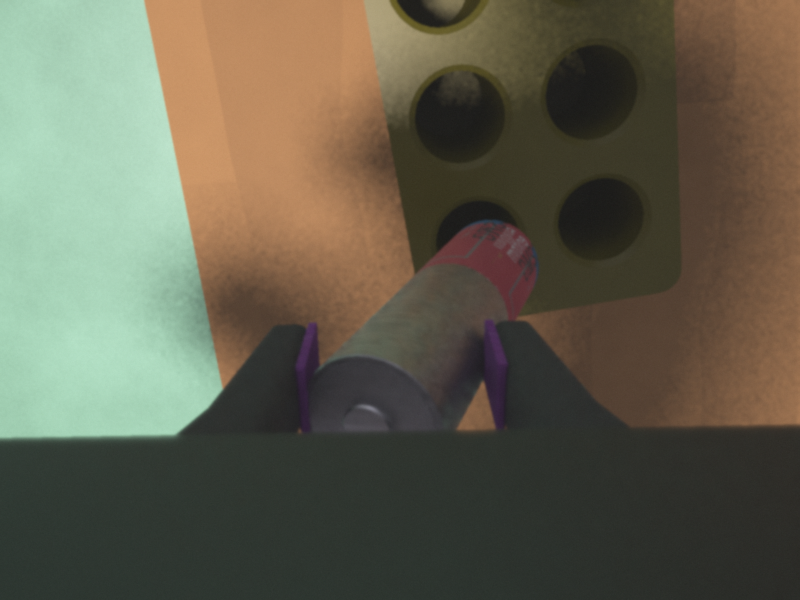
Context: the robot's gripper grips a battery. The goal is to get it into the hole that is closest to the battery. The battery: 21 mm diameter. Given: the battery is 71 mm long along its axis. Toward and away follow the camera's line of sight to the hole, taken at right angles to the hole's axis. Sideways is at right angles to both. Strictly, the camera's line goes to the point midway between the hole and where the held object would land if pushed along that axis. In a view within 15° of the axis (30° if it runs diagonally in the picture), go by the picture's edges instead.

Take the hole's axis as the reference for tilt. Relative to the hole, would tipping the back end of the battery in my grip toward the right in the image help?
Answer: Yes

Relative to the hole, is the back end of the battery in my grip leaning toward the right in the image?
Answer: No

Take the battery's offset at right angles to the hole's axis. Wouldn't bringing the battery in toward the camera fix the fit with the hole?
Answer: No

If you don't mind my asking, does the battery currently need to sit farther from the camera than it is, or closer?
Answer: farther

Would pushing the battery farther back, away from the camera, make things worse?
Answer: No

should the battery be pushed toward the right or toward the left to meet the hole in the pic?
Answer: toward the left

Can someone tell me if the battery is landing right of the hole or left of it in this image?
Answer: It's landing right of it.
